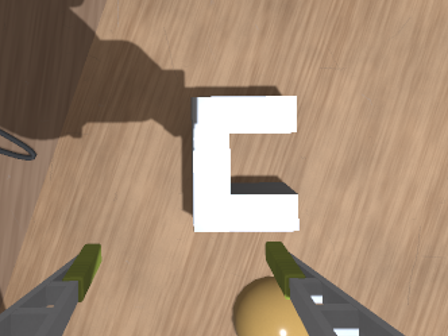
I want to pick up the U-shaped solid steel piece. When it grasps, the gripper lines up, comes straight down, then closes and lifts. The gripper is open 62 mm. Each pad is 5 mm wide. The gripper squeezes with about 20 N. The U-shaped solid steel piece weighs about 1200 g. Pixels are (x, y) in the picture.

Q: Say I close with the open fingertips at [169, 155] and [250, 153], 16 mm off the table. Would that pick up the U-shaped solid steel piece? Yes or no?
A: Yes
